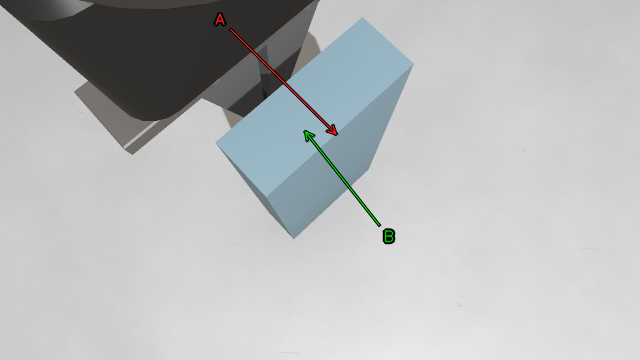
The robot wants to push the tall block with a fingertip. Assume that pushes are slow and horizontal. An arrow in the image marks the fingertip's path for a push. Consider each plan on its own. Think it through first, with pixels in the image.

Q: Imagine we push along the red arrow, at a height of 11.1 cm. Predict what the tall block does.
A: Center of mass: [318, 160]
Path: [230, 29] to [335, 133]
The push is 11.1 cm up, and the edge of the base is 1.1 cm past the center of mass.
Tipping takes table friction over about 0.1, and most tables have more.
Answer: It starts to tip over.

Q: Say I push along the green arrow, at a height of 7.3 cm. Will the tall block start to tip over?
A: Center of mass: [318, 160]
Path: [379, 225] to [305, 131]
The push is 7.3 cm up, and the edge of the base is 1.1 cm past the center of mass.
Tipping takes table friction over about 0.2, and most tables have more.
Answer: Yes.
